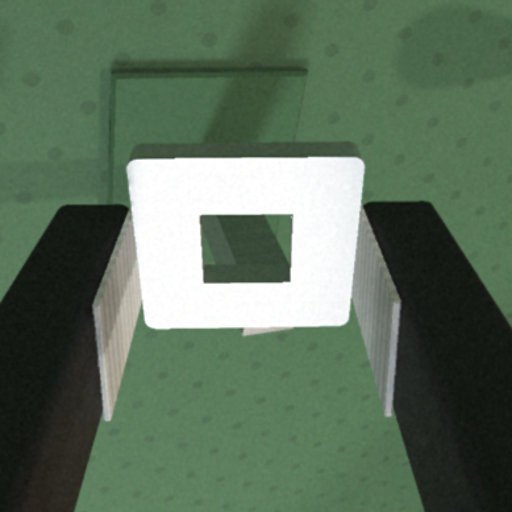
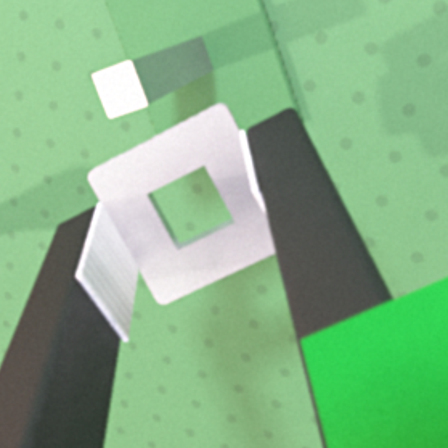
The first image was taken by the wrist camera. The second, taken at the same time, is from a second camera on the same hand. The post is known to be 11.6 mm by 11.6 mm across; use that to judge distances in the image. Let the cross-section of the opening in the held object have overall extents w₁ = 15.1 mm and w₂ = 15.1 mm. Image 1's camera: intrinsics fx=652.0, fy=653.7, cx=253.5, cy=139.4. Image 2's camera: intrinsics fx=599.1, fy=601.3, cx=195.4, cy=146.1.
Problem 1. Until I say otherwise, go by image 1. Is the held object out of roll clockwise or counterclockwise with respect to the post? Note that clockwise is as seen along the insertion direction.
Counterclockwise
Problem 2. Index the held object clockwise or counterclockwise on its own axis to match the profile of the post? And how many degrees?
8 degrees clockwise
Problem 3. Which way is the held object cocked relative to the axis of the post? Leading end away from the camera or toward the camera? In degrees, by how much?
7 degrees away
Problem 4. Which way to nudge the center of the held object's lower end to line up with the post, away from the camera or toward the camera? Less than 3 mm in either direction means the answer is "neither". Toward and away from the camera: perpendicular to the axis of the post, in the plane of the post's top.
Away
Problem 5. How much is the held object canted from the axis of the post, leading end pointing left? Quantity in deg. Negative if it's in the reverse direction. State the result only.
-15
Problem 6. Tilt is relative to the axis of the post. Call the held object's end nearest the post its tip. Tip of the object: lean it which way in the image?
Left
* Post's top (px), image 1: (272, 312)
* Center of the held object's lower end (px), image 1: (246, 230)
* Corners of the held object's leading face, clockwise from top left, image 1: (130, 142), (360, 140), (343, 305), (150, 307)
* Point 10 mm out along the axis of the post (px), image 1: (288, 349)
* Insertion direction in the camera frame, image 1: [-0.30, -0.53, 0.80]
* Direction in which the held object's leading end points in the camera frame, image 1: [-0.02, -0.53, 0.85]
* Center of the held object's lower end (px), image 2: (192, 202)
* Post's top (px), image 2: (119, 89)
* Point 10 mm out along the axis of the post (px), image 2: (99, 98)
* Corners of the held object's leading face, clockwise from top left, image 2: (91, 169), (225, 100), (295, 235), (162, 297)
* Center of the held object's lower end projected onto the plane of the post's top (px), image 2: (204, 190)
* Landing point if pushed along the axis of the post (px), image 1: (233, 201)
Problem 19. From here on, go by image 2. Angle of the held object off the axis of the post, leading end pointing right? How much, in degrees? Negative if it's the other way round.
-15
